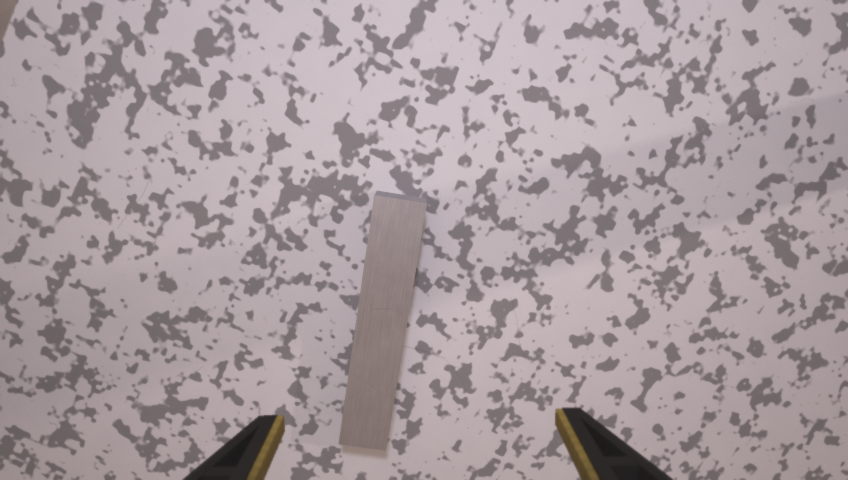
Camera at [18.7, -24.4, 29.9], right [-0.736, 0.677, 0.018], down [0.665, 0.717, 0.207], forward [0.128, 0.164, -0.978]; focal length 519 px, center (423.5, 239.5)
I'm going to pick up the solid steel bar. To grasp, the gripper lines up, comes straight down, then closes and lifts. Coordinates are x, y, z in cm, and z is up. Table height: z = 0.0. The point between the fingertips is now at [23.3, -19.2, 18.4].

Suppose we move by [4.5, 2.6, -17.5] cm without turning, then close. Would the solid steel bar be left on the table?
No

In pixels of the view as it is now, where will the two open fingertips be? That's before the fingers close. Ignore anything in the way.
[335, 335] and [446, 332]
